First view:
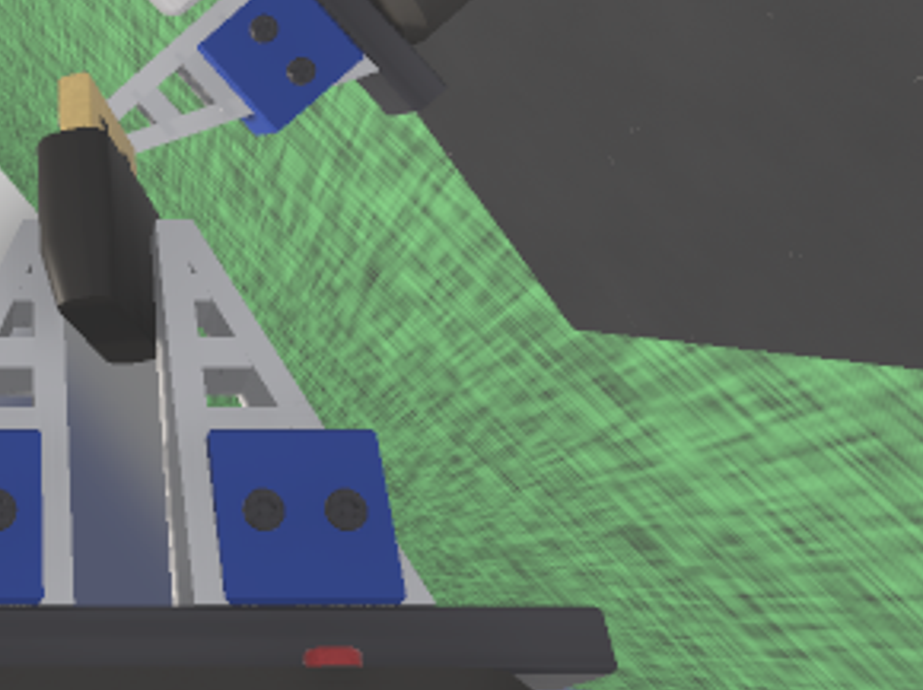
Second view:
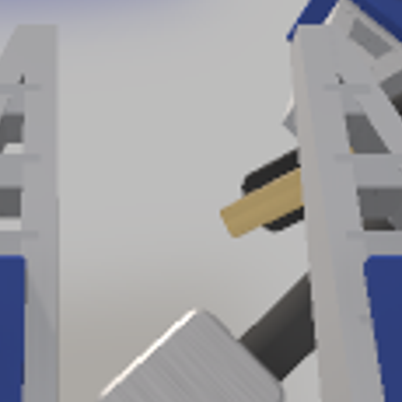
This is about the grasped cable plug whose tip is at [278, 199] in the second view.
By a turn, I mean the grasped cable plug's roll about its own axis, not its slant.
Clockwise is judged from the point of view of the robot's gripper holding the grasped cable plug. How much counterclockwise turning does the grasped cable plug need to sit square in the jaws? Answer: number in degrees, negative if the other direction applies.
-23

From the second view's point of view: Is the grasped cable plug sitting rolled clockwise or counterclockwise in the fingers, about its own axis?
clockwise
